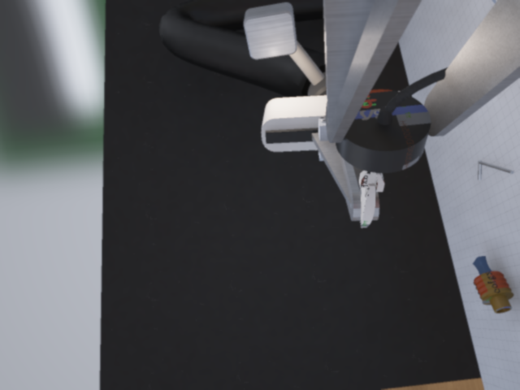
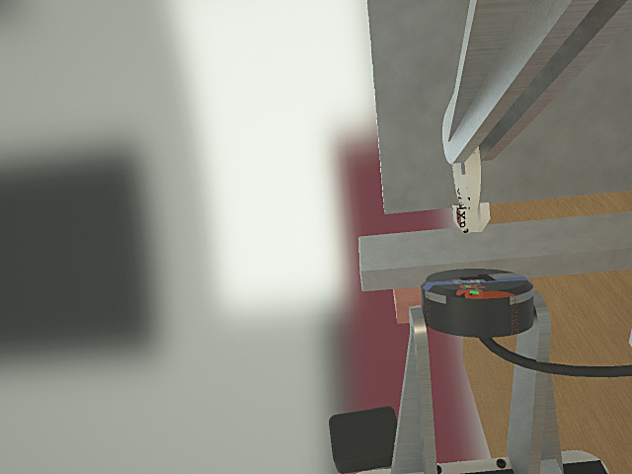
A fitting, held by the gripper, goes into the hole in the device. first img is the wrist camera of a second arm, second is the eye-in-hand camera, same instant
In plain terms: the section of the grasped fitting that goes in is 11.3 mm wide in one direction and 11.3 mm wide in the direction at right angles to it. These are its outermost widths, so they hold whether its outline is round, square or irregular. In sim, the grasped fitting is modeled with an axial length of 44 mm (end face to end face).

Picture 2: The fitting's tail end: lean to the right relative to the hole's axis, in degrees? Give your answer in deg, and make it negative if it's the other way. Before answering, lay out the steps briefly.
Tip at [471, 231]
20 mm back along its center line: [466, 179]
If it were straight, that would be at [469, 178]
The difference has a component of 3.1 px to the left
At about 2.79 px/mm, that's 3.1 / 2.79 = 1.1 mm
Its tail end leans asin(1.1 / 20) = 3° that way, so its tip points to the right
Answer: -3

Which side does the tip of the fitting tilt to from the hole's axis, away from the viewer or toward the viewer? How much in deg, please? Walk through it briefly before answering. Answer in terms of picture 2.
If it were straight, the fitting would be seen about 82° from end-on
It's seen about 84° from end-on
Its tail end leans 84 - 82 = 2° away from the viewer, so its tip points toward the viewer
Answer: toward, 2°
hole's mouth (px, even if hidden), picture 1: [380, 145]
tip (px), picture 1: [372, 169]
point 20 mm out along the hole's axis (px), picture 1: [376, 172]
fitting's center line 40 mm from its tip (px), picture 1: [363, 217]
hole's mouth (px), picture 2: [476, 278]
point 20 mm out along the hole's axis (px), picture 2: [475, 226]
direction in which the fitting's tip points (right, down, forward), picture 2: [0.11, 0.99, 0.08]
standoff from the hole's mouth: 18.1 mm
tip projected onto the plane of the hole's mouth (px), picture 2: [472, 278]
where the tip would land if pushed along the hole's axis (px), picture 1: [376, 144]
